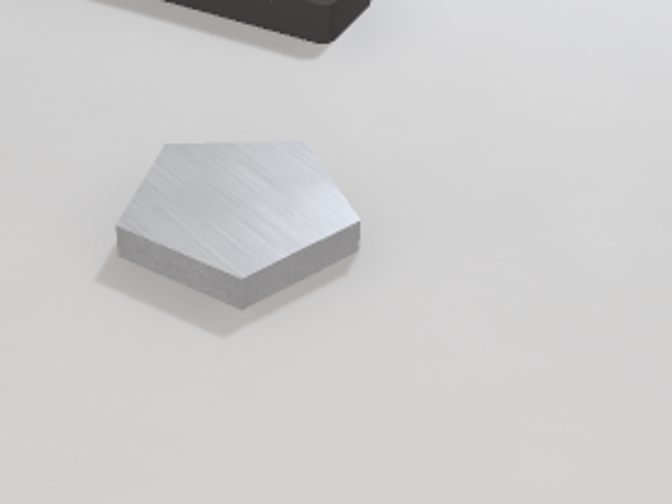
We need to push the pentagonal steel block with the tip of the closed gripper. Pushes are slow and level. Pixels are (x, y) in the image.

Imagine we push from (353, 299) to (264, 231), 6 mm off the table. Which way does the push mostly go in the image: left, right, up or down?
left

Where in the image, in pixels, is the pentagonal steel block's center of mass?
(238, 214)

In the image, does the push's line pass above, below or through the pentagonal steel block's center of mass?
Through it

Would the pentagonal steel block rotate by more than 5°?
No
